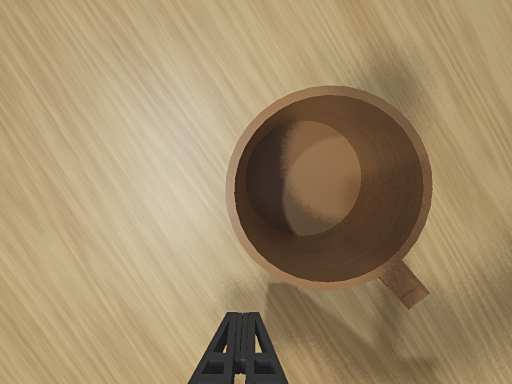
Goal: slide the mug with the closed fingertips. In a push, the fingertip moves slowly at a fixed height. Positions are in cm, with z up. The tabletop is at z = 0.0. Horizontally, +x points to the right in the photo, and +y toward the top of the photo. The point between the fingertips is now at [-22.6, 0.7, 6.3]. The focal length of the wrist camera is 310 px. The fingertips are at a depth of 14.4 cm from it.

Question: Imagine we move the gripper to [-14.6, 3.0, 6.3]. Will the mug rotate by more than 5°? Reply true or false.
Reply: true

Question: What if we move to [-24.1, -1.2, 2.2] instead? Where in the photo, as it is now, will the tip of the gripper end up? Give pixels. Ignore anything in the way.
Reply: [223, 314]

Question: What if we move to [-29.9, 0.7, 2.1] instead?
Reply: [126, 282]

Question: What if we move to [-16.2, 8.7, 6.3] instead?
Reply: [390, 145]
